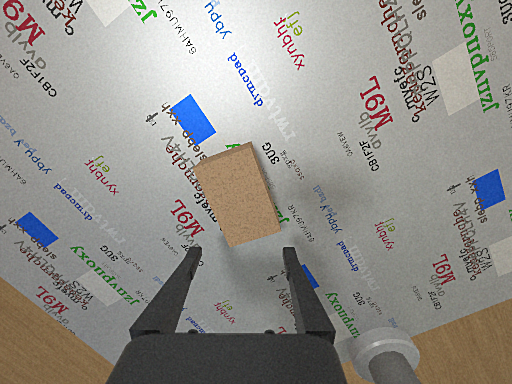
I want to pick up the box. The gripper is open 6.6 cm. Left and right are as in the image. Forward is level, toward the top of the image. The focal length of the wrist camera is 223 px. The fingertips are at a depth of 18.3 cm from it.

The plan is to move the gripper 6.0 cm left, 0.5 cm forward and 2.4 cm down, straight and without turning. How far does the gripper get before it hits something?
All the way

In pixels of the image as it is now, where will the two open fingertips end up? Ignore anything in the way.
[141, 230] and [213, 231]

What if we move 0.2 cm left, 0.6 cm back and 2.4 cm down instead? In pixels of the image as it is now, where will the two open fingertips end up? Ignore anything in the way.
[206, 240] and [277, 241]

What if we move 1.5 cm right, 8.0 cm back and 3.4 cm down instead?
[229, 294] and [290, 294]

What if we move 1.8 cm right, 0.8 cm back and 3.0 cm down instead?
[228, 238] and [297, 239]

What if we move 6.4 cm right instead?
[280, 250] and [360, 251]

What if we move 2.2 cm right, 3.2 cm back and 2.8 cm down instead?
[233, 261] and [299, 262]

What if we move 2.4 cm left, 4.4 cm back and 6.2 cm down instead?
[196, 250] and [253, 250]

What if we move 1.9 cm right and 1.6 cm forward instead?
[224, 233] and [307, 233]
